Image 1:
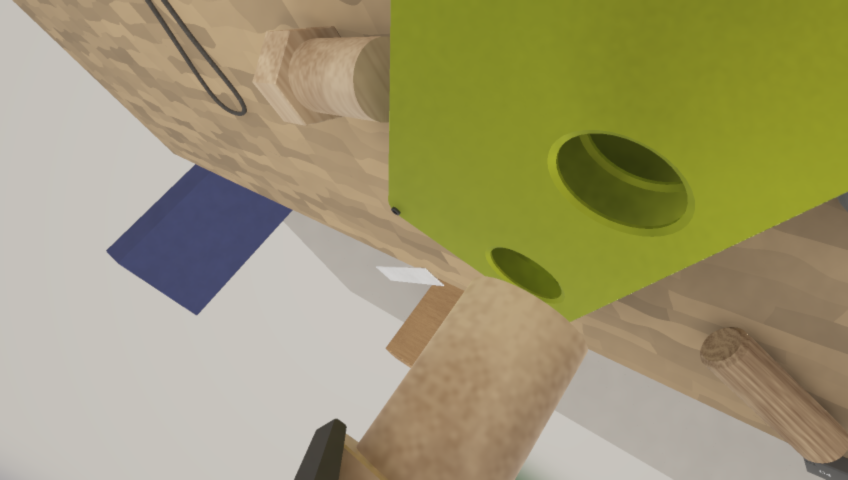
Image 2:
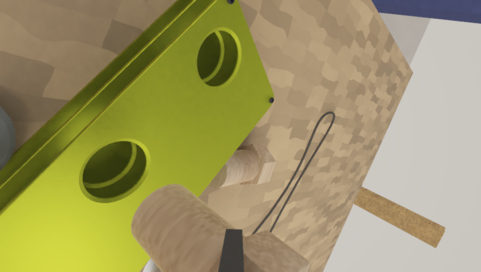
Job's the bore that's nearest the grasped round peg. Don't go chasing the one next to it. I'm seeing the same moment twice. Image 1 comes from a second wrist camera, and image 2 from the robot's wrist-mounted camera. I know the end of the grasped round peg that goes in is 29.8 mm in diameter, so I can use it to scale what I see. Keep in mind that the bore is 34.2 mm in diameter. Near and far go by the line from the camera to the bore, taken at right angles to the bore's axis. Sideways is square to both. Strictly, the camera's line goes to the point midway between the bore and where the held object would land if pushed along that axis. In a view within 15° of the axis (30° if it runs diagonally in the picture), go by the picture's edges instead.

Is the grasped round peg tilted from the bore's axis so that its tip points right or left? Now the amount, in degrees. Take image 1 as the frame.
0 deg
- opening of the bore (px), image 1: (615, 187)
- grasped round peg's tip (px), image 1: (526, 317)
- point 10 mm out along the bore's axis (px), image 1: (596, 216)
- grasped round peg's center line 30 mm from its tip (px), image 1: (452, 433)
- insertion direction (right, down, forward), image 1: [0.58, -0.75, 0.31]
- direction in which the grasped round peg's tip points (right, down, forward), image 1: [0.58, -0.75, 0.32]
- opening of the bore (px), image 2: (118, 171)
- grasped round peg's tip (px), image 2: (163, 213)
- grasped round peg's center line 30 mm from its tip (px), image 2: (206, 256)
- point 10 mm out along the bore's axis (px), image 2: (127, 180)
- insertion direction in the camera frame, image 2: [-0.72, -0.37, 0.58]
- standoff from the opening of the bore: 41.9 mm
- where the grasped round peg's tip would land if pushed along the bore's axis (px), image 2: (119, 171)
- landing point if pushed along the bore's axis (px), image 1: (611, 185)

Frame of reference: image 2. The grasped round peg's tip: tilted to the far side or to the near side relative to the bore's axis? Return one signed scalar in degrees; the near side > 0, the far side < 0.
0
